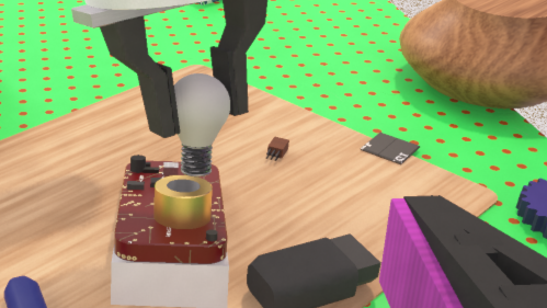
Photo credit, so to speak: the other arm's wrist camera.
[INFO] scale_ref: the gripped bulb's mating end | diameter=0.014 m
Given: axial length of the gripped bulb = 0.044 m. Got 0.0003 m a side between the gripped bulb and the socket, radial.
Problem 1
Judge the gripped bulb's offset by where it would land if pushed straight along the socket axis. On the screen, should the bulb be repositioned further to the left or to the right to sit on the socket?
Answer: It should be repositioned further to the left.
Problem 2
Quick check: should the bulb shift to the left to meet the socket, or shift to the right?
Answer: It should shift to the left.
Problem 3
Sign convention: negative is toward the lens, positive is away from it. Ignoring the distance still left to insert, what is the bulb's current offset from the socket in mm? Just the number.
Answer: 9.2
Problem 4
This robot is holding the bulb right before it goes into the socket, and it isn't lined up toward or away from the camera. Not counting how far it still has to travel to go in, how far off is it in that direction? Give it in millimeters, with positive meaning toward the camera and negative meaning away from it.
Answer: -9.2 mm
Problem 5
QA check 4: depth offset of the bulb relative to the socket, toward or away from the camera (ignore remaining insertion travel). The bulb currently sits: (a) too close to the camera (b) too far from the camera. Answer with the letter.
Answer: b
